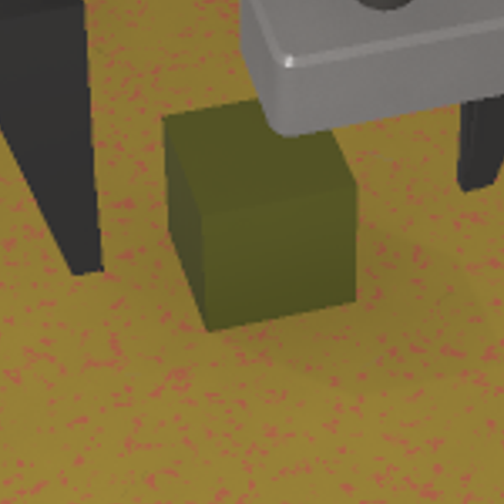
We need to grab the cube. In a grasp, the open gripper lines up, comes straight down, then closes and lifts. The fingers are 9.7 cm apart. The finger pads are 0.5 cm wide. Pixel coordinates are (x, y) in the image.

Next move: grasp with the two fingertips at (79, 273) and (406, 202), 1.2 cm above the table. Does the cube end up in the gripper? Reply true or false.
true
